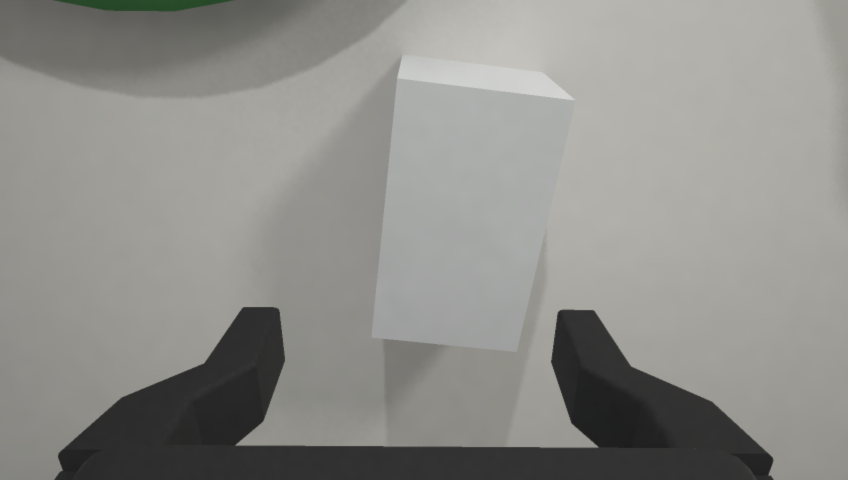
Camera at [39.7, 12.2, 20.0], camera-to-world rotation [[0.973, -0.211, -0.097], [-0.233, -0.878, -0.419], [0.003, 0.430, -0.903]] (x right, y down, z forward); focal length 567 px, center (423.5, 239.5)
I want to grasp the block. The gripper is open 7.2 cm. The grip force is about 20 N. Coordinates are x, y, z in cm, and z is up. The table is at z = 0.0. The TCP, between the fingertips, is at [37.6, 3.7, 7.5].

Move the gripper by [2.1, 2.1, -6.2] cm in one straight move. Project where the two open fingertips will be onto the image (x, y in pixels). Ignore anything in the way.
[358, 168] and [567, 171]

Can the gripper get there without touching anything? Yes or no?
Yes

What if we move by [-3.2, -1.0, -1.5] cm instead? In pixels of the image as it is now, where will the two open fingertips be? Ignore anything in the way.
[205, 354] and [443, 355]

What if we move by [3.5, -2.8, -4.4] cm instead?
[433, 307] and [639, 309]

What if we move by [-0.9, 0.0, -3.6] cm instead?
[281, 276] and [504, 278]

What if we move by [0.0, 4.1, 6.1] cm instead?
[80, 355] and [607, 359]
